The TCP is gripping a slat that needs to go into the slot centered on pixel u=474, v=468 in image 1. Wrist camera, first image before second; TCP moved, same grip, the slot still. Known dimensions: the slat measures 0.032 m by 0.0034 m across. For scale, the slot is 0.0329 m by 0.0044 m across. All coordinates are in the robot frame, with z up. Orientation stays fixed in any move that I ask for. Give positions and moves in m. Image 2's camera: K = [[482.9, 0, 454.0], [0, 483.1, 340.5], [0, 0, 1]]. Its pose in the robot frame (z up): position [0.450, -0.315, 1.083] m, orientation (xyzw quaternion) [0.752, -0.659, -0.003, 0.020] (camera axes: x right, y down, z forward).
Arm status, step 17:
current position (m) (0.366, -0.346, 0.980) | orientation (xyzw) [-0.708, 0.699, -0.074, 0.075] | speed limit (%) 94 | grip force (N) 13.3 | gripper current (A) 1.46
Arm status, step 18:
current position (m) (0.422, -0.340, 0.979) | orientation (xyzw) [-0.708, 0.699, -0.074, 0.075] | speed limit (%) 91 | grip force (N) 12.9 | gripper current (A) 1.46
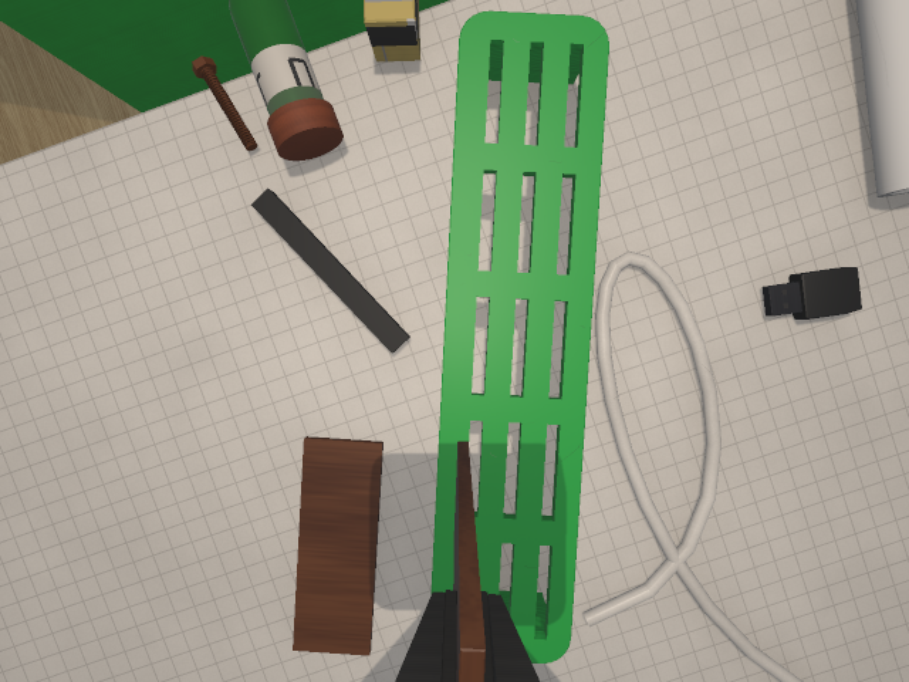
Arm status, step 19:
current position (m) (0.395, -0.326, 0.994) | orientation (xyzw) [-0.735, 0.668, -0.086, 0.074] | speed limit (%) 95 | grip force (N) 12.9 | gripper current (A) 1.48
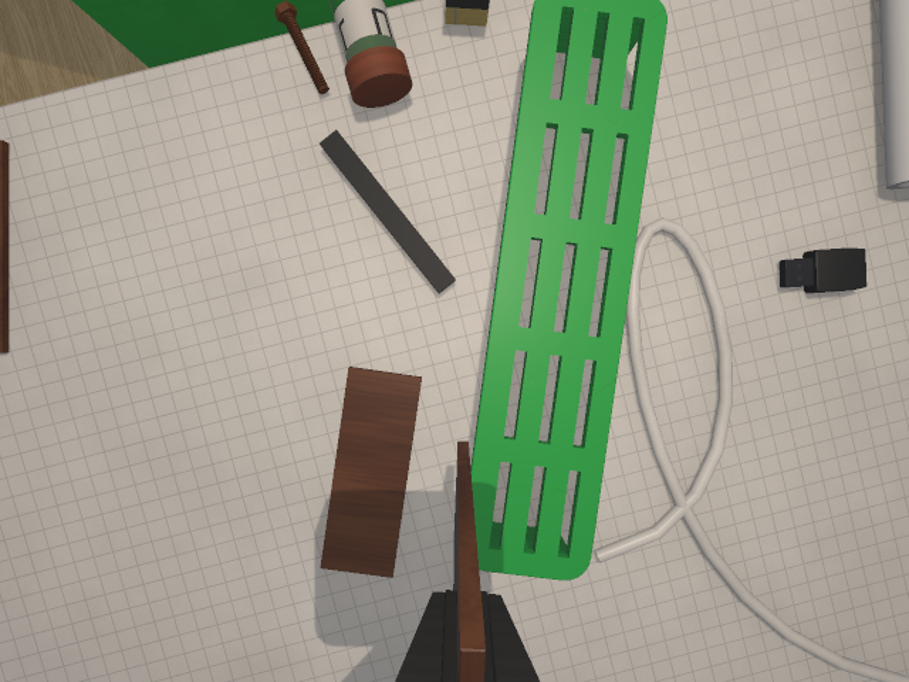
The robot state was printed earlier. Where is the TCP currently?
(0.395, -0.326, 0.994)

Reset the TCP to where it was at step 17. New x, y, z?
(0.366, -0.346, 0.980)

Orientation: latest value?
[-0.735, 0.668, -0.086, 0.074]

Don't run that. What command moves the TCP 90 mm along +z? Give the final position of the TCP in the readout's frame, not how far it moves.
(0.395, -0.326, 1.084)
